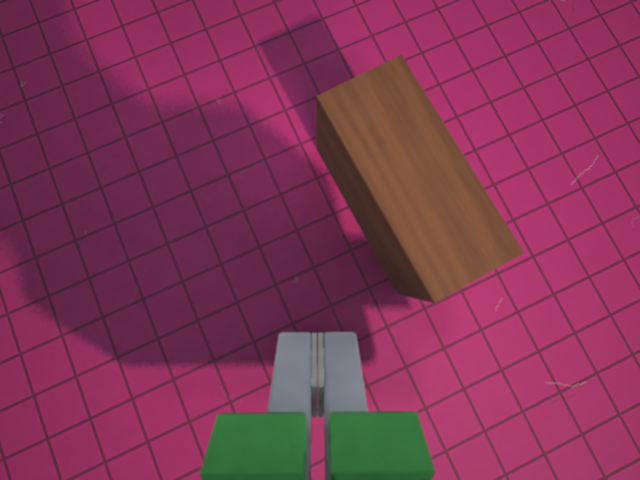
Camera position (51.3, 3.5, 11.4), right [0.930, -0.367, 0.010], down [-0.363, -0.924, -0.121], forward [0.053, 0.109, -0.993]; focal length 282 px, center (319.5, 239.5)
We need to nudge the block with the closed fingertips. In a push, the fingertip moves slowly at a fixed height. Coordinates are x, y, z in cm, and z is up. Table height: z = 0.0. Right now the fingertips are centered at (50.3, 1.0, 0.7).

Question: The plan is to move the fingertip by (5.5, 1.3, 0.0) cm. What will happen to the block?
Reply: It slides, and turns counterclockwise by about 35° (seen from above).

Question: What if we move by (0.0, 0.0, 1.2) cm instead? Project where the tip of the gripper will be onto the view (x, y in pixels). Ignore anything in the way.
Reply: (317, 358)

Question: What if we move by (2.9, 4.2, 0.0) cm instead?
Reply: (347, 214)
